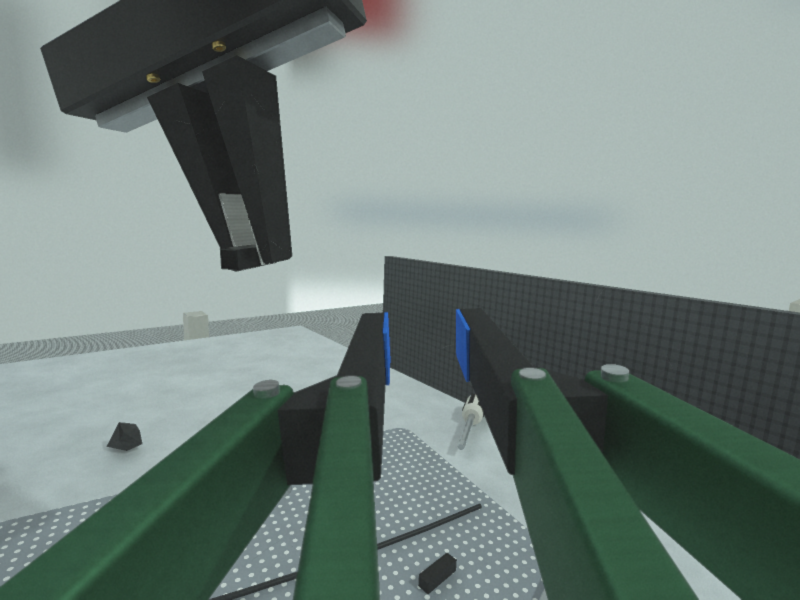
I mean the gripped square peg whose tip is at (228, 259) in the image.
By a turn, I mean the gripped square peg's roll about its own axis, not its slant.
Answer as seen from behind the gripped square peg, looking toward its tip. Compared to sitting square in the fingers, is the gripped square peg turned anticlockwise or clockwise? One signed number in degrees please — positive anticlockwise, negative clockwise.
16
